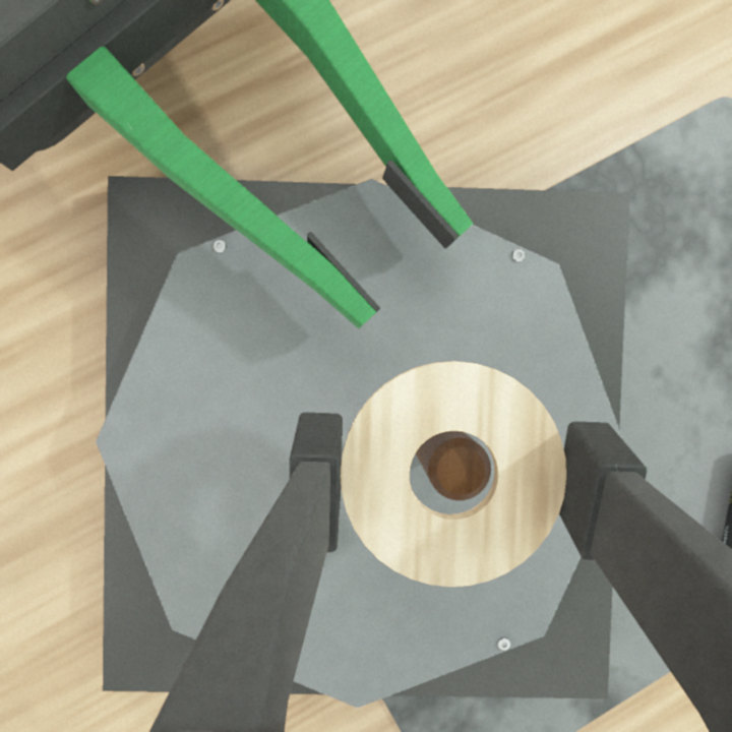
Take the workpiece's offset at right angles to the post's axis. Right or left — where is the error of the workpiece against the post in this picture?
Left
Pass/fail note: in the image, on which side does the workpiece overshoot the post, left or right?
Left
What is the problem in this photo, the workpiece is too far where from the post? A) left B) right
A
